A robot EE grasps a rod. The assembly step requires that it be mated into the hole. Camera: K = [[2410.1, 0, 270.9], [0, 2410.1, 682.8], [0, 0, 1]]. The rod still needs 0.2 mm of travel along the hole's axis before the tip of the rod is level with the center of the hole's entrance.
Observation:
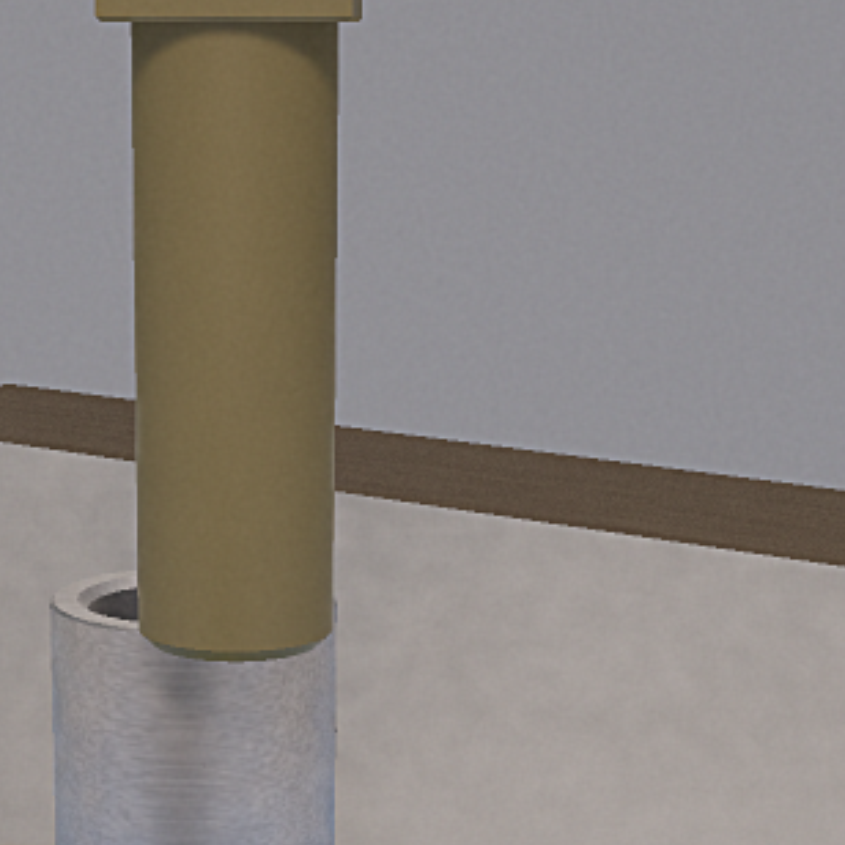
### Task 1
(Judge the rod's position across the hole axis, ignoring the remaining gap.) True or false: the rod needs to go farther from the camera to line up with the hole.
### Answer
True

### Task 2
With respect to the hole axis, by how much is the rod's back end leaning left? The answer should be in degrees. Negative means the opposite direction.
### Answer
0
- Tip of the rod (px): [235, 640]
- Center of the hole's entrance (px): [193, 597]
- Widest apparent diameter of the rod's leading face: 166 px
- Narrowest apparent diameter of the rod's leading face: 41 px
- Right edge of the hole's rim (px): [299, 596]
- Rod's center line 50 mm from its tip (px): [235, 200]
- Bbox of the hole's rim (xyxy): [87, 574, 299, 622]
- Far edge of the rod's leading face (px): [235, 621]
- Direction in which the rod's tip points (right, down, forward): [0.00, 0.96, 0.26]
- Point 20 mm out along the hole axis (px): [192, 438]
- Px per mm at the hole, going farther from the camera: 1.8
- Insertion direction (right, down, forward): [0.00, 0.96, 0.26]
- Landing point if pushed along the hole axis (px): [235, 642]
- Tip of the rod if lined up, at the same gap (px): [193, 596]
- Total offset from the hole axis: 23.3 mm
